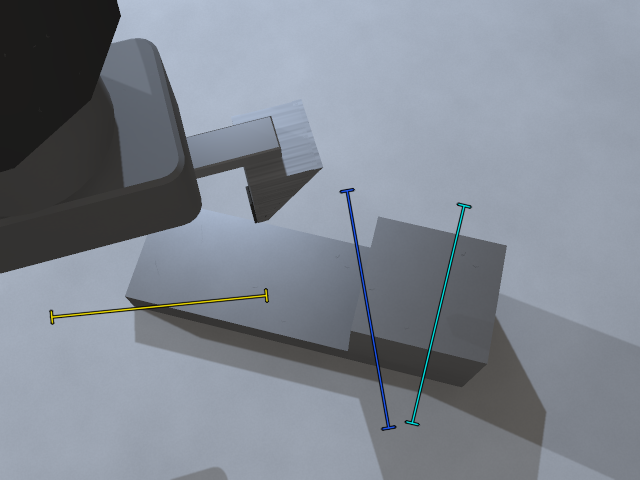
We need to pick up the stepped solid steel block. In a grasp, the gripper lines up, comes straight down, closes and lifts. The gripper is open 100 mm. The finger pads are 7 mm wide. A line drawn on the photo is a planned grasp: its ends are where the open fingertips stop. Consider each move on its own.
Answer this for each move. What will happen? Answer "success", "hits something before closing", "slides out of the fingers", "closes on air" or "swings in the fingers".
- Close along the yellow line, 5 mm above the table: hits something before closing
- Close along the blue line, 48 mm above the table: slides out of the fingers
